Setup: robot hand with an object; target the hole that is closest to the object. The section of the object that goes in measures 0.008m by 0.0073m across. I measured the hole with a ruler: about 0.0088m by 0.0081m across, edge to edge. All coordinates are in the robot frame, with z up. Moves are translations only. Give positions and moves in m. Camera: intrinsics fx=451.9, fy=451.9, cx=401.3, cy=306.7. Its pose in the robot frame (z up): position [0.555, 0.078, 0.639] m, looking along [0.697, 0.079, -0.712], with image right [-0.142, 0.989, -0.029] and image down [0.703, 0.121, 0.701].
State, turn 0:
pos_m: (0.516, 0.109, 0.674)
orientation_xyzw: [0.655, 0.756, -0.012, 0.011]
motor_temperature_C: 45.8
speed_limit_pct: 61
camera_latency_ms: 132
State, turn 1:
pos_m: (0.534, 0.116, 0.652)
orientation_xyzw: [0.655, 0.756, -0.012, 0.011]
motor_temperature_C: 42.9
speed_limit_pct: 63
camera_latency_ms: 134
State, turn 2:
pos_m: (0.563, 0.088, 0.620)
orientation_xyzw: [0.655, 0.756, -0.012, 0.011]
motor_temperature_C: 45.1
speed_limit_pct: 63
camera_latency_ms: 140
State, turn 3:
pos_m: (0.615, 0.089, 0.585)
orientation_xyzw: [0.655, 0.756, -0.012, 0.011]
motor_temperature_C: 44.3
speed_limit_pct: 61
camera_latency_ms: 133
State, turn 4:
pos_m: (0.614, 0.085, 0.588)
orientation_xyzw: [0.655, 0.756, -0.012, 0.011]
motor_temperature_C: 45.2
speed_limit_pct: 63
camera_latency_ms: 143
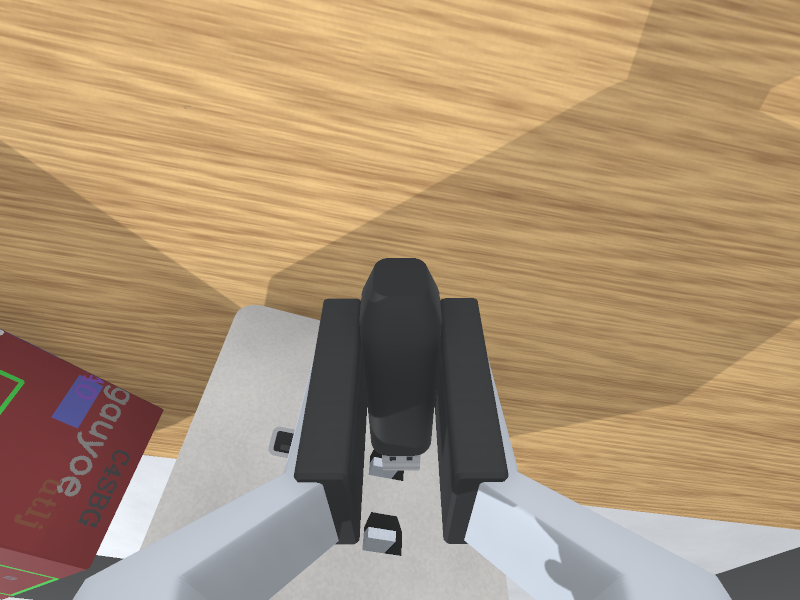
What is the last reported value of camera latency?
143 ms
